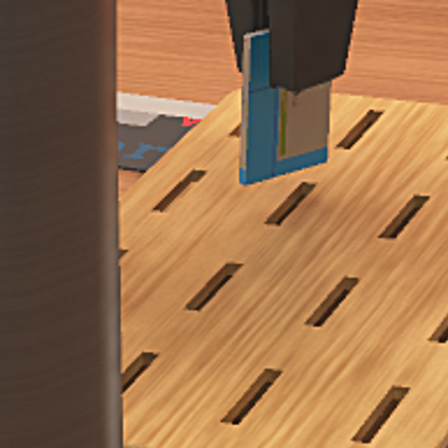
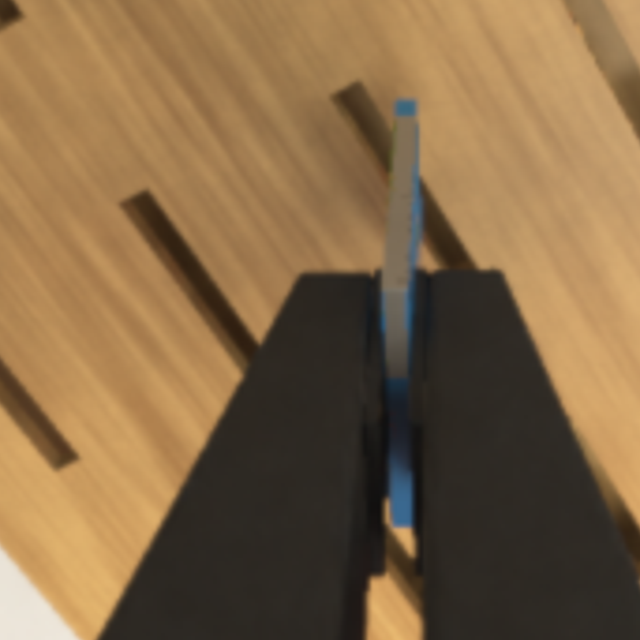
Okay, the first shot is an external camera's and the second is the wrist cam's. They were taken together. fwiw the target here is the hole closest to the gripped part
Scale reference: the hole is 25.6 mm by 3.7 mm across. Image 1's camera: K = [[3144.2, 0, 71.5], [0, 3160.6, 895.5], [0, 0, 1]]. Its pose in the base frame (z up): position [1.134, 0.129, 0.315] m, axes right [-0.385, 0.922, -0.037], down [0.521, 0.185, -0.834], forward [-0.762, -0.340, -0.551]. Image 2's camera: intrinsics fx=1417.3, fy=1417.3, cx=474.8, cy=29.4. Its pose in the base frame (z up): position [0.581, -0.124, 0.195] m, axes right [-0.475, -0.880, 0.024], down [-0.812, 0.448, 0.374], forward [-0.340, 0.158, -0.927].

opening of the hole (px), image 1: (290, 203)
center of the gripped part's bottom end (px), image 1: (283, 173)
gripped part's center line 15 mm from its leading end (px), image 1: (286, 104)
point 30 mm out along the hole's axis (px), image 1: (291, 67)
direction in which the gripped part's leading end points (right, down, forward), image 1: [0.00, 0.85, 0.53]
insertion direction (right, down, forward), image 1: [0.04, 0.83, 0.55]
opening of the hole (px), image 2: (405, 184)
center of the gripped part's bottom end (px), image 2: (409, 204)
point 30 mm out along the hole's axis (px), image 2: (398, 350)
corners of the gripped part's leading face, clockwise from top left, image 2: (396, 98), (417, 97), (422, 303), (402, 303)
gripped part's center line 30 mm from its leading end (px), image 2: (399, 399)
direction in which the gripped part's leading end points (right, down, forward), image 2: [-0.01, -0.42, 0.91]
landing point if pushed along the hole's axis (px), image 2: (411, 171)
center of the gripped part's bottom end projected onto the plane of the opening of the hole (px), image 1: (283, 204)
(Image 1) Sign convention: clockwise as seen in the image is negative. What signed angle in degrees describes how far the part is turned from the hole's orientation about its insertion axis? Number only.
-28
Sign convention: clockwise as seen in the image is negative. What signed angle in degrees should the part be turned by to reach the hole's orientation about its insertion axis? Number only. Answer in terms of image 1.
28
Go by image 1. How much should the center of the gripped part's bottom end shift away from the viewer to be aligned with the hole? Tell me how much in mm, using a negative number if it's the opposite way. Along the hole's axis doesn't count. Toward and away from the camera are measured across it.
0.6
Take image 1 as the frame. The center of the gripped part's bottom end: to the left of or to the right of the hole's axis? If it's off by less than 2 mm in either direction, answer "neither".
neither
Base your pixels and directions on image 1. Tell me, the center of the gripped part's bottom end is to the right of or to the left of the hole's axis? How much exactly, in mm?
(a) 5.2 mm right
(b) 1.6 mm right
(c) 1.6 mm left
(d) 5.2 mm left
c
